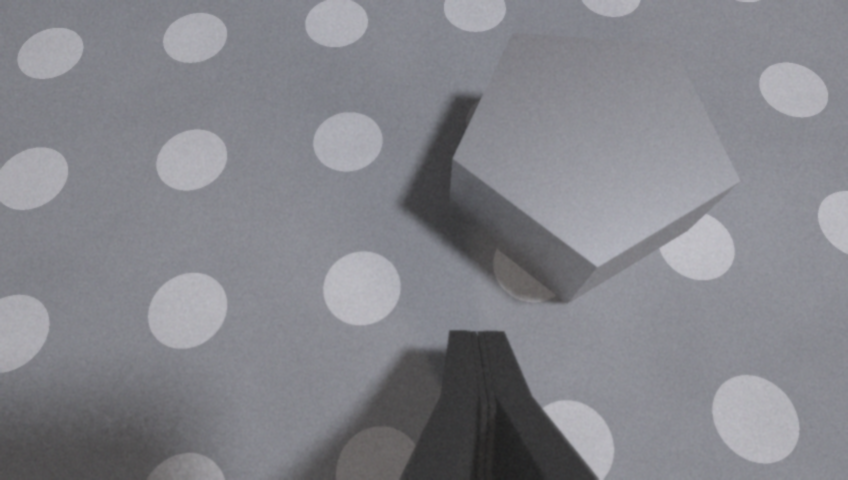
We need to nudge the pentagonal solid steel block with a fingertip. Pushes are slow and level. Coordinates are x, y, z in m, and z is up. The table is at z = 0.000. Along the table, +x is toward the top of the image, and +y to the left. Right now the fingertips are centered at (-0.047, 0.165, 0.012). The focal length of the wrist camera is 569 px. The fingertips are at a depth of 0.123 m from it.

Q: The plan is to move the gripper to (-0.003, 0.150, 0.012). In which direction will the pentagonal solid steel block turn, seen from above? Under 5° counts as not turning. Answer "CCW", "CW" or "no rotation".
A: CW
